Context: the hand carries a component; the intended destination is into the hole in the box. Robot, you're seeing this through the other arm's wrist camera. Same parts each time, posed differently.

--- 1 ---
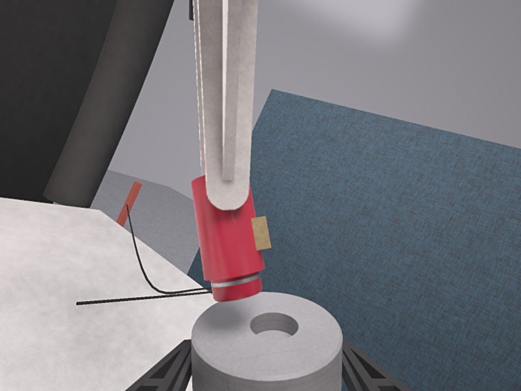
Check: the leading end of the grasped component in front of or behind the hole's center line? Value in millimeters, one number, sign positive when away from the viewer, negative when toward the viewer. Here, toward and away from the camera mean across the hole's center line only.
-2.8

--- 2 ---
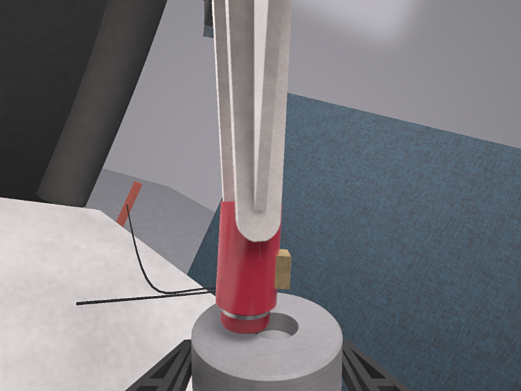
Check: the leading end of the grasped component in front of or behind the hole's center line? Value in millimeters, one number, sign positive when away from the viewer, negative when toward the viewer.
-2.8

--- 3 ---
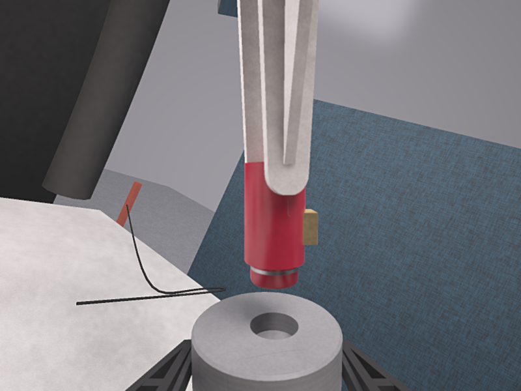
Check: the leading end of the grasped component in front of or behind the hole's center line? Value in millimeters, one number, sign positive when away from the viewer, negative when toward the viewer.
0.0
